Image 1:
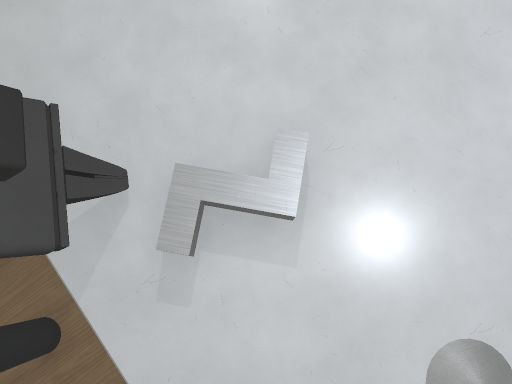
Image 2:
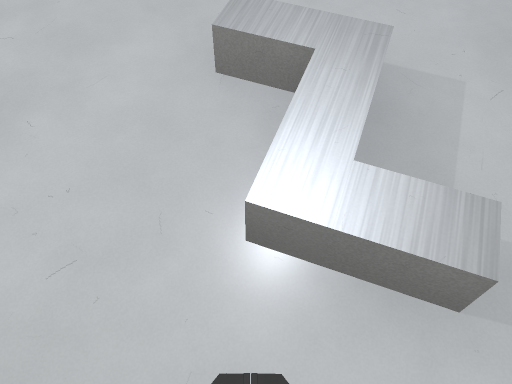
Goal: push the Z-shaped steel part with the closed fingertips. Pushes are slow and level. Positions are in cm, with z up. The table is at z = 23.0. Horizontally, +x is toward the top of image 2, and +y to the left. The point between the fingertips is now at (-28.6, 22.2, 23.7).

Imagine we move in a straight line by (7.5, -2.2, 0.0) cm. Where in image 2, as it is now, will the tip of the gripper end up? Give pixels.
(310, 163)

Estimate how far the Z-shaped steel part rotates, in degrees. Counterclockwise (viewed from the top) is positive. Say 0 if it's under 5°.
0
